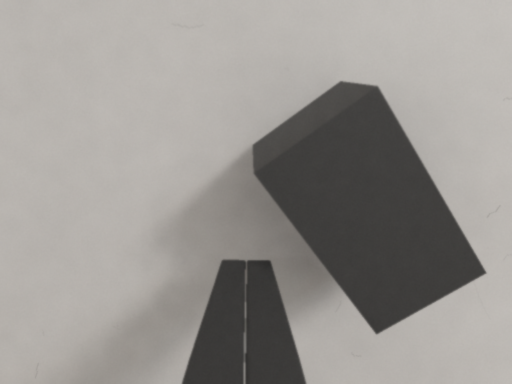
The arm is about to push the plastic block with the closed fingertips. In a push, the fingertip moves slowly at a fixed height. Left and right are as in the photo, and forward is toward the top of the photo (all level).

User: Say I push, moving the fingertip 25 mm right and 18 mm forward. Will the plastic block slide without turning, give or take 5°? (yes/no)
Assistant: yes

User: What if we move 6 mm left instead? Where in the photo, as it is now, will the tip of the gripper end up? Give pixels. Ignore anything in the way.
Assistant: (224, 275)
